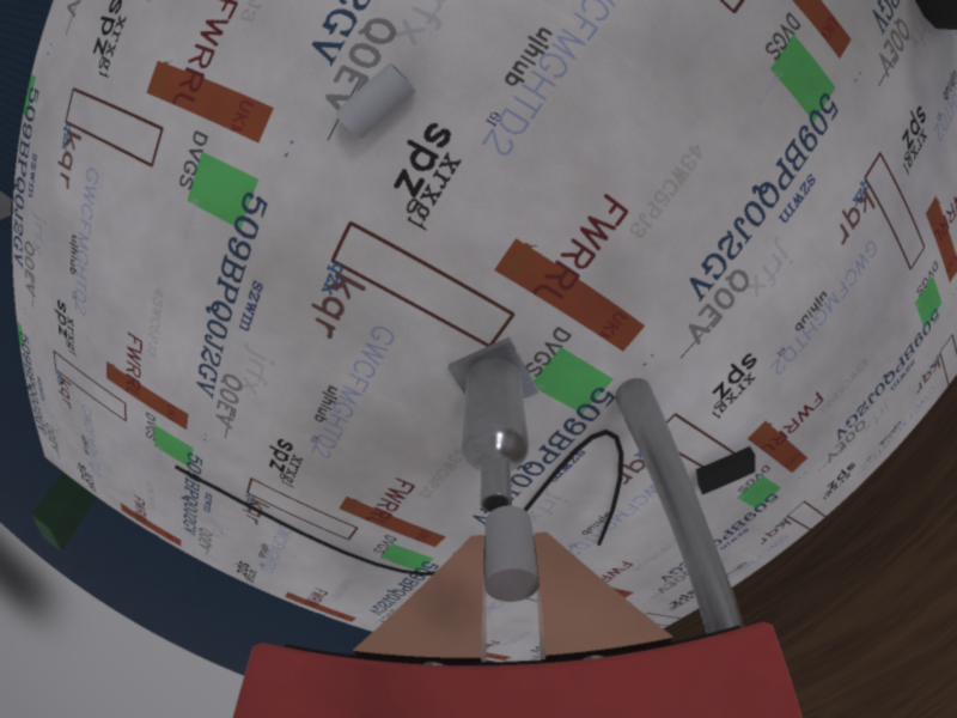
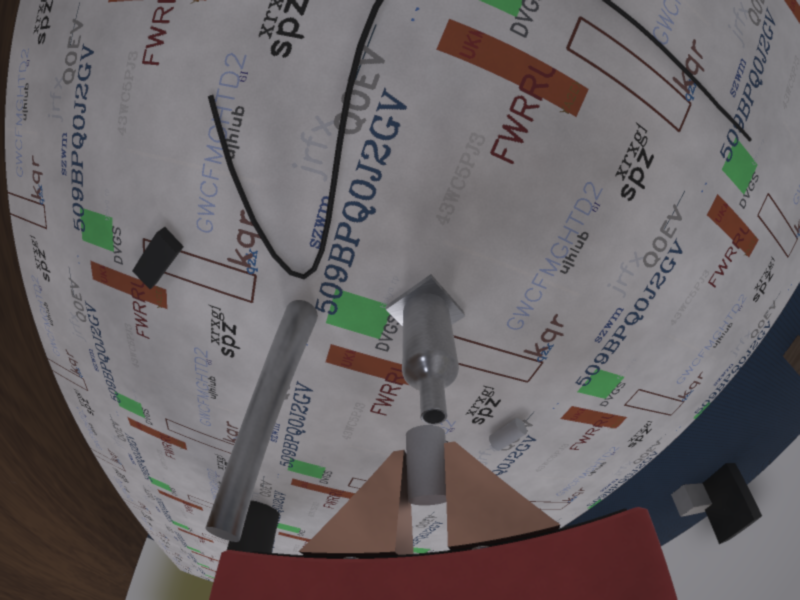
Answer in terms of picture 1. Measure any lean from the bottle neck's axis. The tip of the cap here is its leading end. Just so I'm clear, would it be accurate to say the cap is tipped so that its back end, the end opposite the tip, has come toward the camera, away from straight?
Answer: Yes

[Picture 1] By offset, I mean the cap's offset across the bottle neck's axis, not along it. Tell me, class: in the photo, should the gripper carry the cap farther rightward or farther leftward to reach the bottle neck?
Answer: It should carry it farther leftward.

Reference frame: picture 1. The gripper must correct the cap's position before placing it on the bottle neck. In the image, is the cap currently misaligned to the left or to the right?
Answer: To the right
